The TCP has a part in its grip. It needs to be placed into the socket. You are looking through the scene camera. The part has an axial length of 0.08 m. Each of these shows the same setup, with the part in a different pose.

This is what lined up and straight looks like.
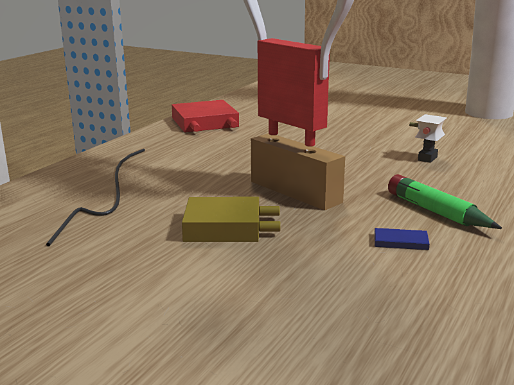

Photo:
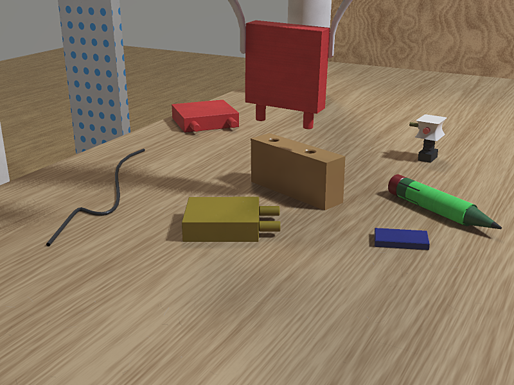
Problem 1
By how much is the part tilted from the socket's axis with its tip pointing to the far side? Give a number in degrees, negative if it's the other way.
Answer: 2
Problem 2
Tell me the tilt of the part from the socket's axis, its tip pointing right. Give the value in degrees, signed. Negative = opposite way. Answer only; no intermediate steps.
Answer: -1
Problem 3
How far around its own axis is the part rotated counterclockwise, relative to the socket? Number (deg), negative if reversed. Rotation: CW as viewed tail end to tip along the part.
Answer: 20
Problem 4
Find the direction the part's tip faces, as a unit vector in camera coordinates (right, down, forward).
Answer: [-0.02, 0.91, 0.41]

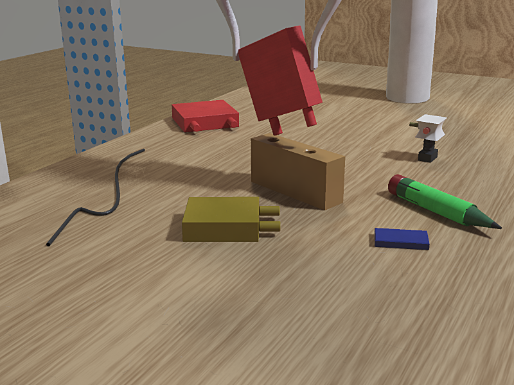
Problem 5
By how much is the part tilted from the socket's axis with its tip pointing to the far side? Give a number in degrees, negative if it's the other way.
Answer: -15
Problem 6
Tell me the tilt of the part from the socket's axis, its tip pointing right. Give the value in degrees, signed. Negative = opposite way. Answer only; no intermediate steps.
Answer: 17
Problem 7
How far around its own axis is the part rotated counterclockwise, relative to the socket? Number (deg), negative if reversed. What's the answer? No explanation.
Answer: 0
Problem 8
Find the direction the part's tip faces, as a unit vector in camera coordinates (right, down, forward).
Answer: [0.29, 0.95, 0.11]

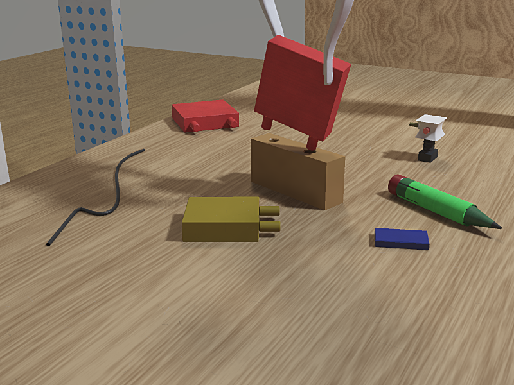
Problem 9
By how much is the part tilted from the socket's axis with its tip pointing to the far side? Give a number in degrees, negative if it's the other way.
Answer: 16
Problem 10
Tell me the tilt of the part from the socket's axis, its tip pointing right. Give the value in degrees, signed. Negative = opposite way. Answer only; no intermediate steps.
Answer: -11
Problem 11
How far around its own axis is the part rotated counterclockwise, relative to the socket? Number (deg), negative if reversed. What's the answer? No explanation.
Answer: 20
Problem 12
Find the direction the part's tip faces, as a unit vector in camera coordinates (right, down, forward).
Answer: [-0.17, 0.77, 0.62]

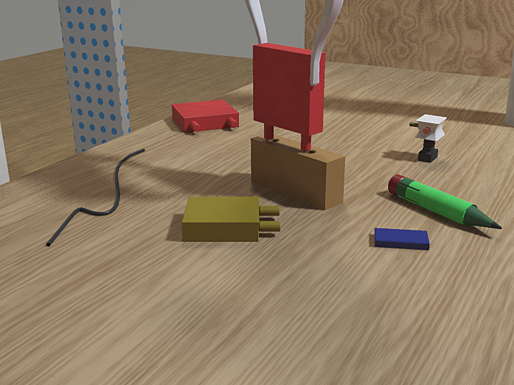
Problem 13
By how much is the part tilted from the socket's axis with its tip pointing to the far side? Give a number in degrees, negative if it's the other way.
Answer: 0
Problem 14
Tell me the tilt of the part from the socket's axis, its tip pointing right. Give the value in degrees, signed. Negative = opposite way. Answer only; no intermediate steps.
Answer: 0
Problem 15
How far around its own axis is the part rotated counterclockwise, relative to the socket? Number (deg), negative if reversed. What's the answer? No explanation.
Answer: 1
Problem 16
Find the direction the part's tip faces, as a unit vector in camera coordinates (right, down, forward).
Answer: [0.01, 0.92, 0.38]
